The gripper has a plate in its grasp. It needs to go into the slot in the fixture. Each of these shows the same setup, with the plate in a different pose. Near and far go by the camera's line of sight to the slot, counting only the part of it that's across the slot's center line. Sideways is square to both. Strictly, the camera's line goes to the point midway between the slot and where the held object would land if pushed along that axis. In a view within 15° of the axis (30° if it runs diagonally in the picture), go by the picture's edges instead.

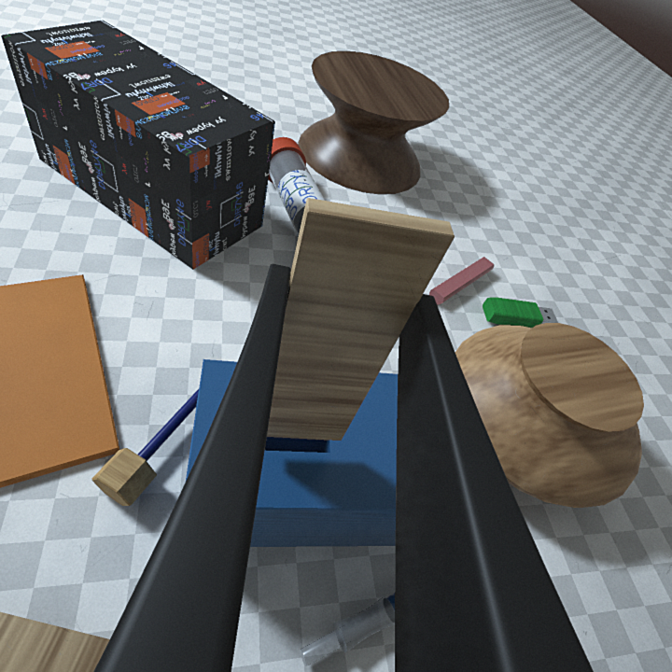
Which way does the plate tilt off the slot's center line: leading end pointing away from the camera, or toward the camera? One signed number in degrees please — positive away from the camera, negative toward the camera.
-0.6

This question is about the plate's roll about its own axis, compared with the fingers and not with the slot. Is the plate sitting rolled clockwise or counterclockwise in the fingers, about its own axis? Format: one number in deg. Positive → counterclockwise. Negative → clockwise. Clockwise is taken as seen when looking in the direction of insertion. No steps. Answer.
5.9

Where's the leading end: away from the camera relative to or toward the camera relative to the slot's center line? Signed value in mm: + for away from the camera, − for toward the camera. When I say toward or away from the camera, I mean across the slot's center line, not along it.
-0.3
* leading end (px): [299, 432]
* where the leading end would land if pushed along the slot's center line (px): [294, 446]

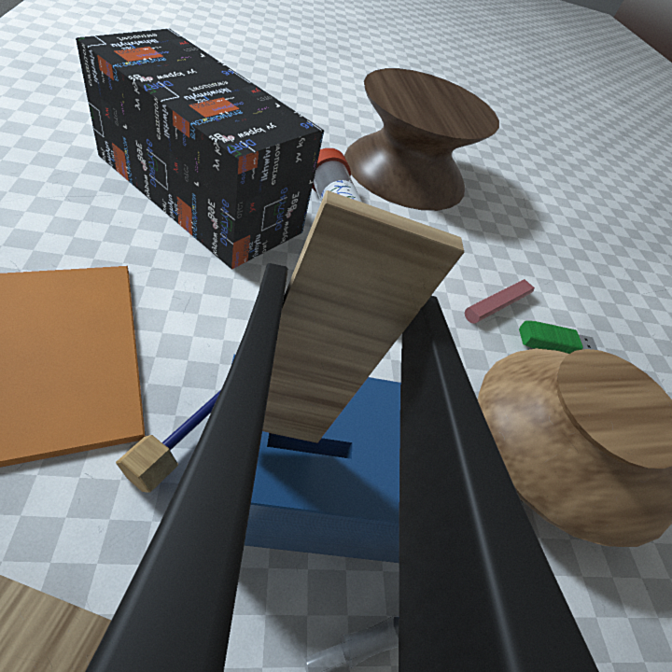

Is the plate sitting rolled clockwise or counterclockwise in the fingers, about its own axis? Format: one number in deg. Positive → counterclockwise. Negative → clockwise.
0.0
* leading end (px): [277, 428]
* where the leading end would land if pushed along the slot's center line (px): [274, 440]

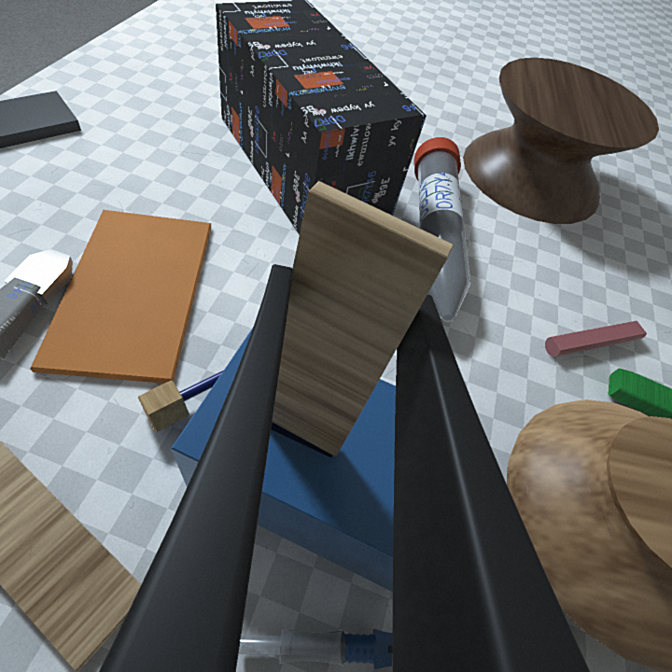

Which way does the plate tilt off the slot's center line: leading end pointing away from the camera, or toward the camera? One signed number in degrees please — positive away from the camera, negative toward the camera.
-4.9

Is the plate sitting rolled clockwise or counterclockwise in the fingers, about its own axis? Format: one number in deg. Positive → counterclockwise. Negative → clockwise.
-22.1

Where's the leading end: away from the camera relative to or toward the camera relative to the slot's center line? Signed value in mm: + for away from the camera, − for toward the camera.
-0.3
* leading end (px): [301, 431]
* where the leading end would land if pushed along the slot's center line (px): [301, 433]

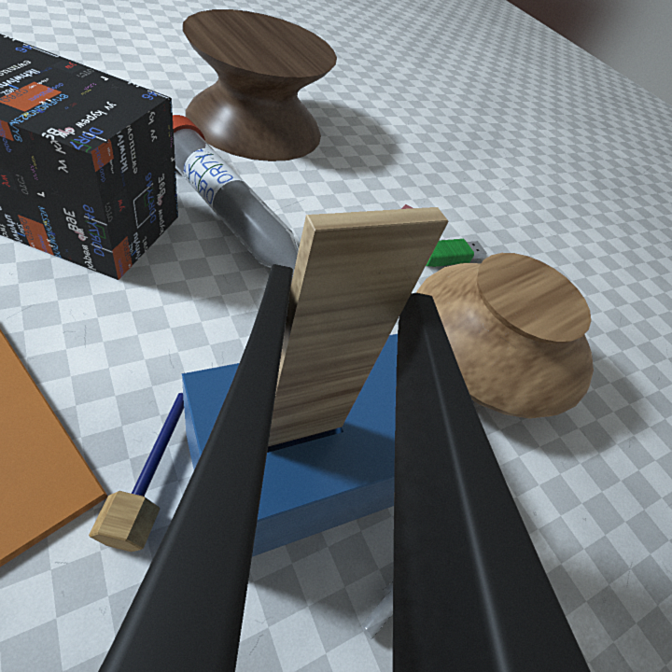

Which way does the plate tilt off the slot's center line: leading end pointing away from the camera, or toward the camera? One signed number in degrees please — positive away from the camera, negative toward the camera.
0.0

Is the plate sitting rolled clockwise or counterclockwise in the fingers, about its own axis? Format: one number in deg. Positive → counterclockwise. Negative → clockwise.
24.6

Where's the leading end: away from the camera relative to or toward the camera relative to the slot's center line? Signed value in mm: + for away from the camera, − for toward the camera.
0.1
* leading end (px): [301, 431]
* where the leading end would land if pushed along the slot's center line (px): [300, 434]

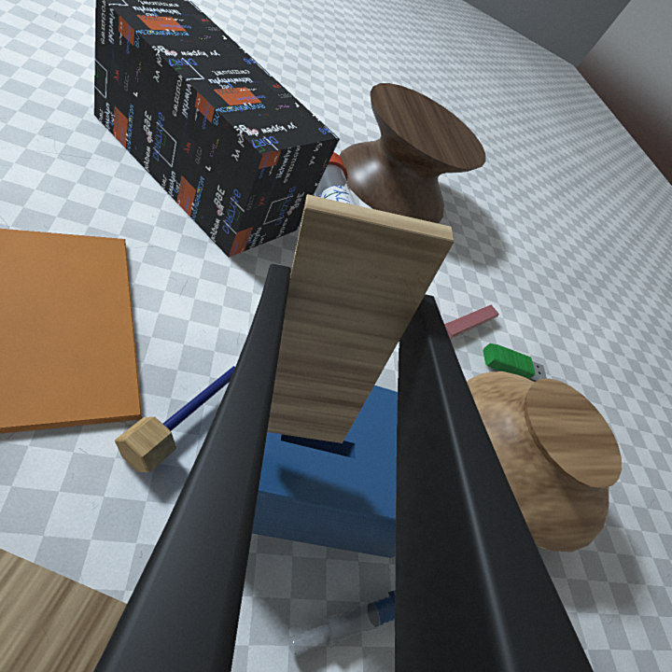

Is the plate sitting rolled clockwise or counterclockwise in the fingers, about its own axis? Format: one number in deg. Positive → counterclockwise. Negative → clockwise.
0.0

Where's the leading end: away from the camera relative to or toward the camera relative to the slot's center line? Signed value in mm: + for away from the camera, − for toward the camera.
-10.5
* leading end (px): [301, 431]
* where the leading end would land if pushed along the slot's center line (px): [286, 448]

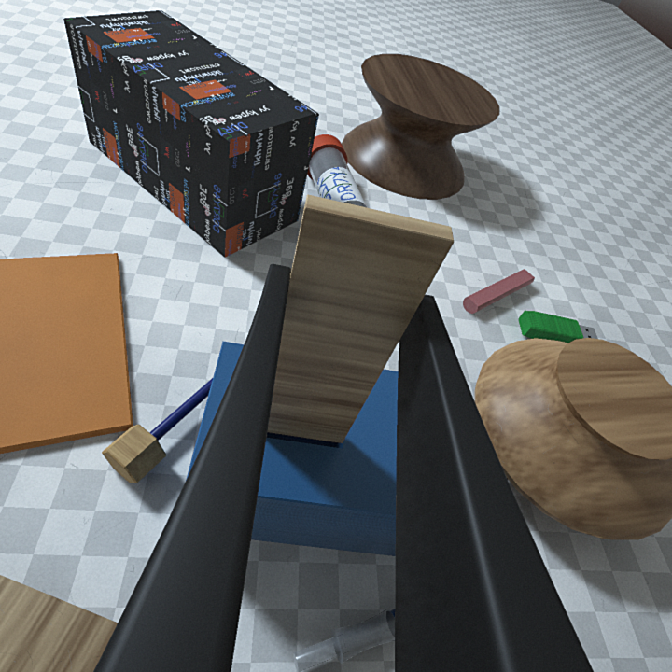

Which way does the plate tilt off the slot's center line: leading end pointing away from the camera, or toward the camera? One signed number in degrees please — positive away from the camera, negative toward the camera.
0.0

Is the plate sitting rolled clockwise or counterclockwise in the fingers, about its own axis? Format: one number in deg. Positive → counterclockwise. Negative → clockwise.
0.0

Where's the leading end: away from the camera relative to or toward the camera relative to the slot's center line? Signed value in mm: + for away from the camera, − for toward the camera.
0.0
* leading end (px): [301, 431]
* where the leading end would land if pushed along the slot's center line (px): [300, 433]

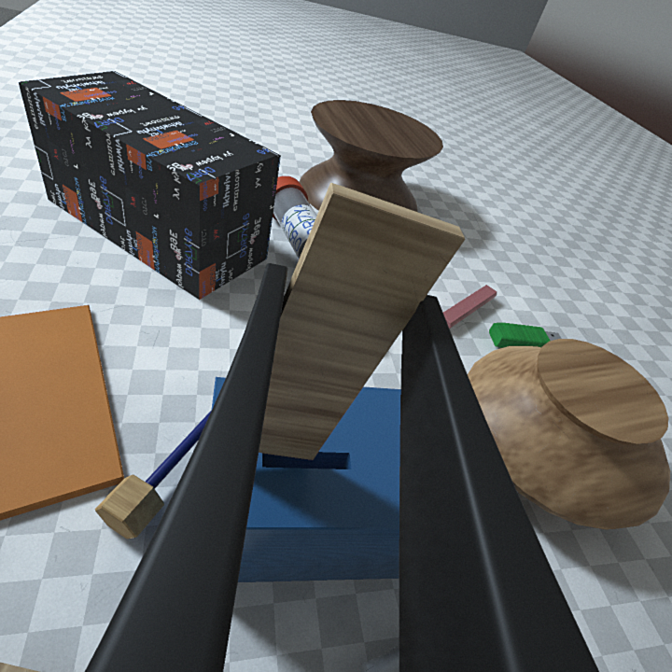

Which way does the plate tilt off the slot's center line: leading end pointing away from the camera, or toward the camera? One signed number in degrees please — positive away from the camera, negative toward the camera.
-2.5

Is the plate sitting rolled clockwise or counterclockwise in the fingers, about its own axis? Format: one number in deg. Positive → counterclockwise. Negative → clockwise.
5.5

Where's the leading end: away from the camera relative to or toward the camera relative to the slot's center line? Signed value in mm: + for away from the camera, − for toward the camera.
-3.3
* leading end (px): [270, 448]
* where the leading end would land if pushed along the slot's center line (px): [268, 459]

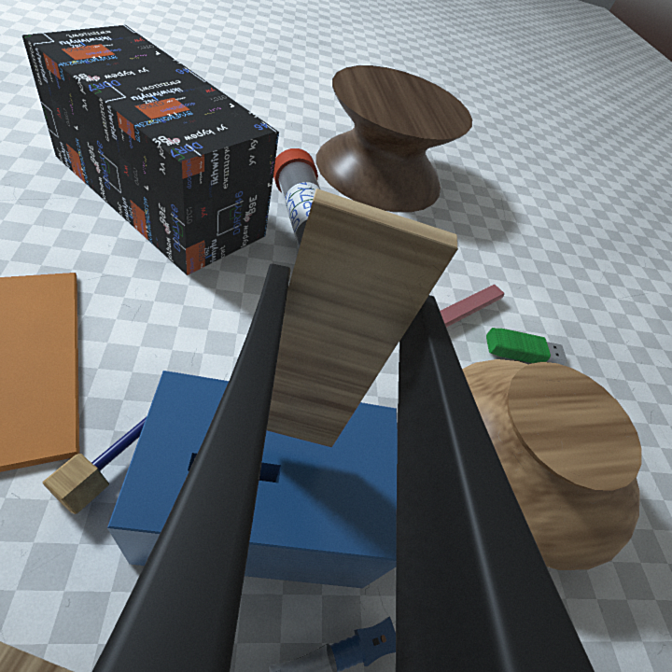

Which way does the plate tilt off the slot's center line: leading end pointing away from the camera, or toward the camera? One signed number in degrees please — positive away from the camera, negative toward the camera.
-0.7

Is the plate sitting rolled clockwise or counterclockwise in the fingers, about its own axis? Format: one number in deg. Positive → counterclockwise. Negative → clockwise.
-5.3

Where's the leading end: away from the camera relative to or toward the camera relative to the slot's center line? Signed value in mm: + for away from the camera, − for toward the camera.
10.7
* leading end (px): [292, 431]
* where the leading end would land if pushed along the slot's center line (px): [287, 445]
